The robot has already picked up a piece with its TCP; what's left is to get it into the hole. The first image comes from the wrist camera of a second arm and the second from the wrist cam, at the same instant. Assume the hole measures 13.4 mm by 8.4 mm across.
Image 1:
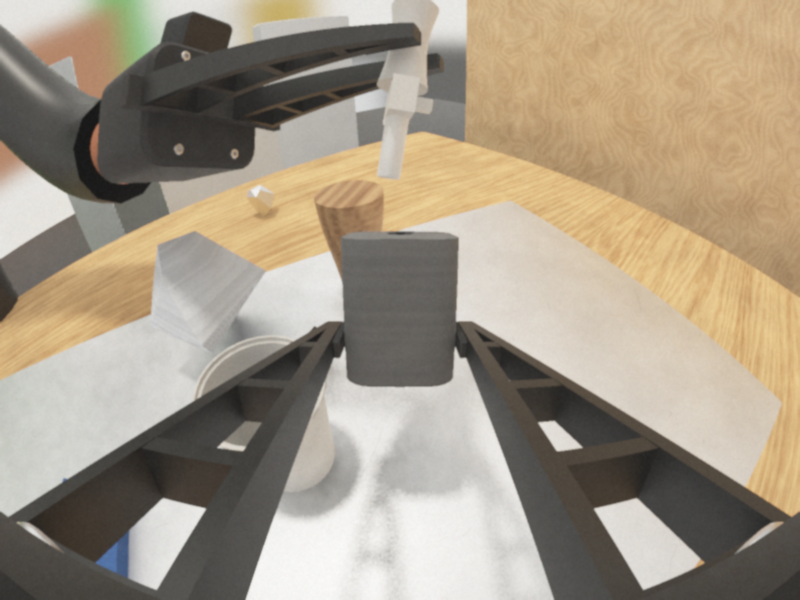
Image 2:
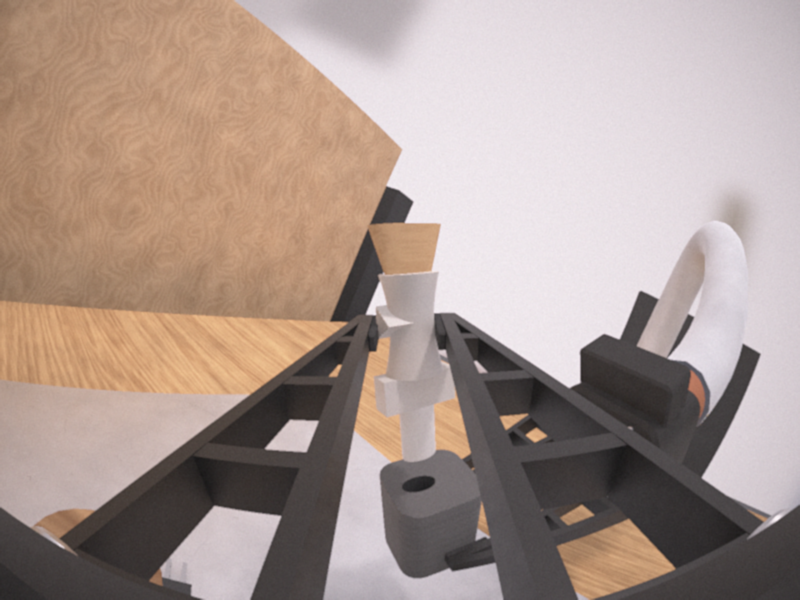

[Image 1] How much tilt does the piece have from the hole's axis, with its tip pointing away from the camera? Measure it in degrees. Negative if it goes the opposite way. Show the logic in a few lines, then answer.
If it were straight, the piece would be seen about 95° from end-on
It's seen about 94° from end-on
Its rear end leans 95 - 94 = 1° toward the camera, so its tip points away from the camera
Answer: +1

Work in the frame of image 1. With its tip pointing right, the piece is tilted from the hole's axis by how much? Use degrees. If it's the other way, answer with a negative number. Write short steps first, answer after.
Tip at (388,177)
50 mm back along its center line: (410,35)
If it were straight, that would be at (388,36)
The difference has a component of 21.7 px right
At about 3.05 px/mm, that's 21.7 / 3.05 = 7.1 mm
Its rear end leans asin(7.1 / 50) = 8° that way, so its tip points left
Answer: -8

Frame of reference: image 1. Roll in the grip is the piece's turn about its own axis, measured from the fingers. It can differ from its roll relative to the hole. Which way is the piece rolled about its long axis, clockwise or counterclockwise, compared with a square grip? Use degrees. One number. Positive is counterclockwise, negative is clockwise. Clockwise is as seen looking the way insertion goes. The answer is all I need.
+29

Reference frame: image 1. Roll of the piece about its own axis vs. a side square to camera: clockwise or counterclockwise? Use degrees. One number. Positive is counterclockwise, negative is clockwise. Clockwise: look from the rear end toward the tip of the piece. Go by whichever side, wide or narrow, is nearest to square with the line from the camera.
+4

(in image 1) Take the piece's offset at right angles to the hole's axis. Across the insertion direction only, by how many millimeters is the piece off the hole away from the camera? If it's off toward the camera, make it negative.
+1.5 mm

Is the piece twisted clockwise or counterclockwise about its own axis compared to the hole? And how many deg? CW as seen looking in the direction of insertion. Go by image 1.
Counterclockwise, 6°
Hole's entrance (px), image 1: (400,233)
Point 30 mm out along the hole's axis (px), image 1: (400,139)
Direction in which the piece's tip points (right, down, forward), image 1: [-0.14, 0.95, 0.26]
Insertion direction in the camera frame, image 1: [0.00, 0.97, 0.24]
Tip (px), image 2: (419,455)
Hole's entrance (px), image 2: (418,483)
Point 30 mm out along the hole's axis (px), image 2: (418,419)
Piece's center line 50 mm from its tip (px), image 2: (411,309)
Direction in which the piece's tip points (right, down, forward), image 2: [0.06, 0.99, 0.12]
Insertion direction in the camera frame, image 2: [0.03, 0.97, 0.26]
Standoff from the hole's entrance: 17.7 mm
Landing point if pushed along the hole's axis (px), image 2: (419,491)
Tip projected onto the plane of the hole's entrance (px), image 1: (388,233)

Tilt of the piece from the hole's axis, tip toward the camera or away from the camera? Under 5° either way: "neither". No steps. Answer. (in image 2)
Toward

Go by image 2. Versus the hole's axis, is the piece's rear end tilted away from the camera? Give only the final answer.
Yes
